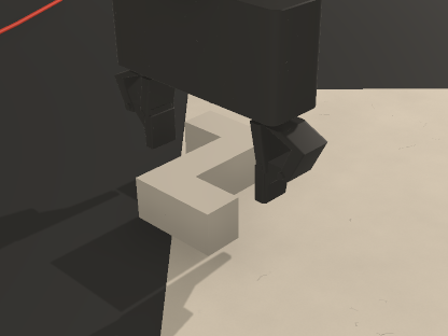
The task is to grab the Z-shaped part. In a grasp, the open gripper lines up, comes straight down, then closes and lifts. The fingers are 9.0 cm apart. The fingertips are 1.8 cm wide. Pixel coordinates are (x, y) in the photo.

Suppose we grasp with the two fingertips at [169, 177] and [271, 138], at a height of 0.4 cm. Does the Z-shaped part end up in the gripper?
Yes
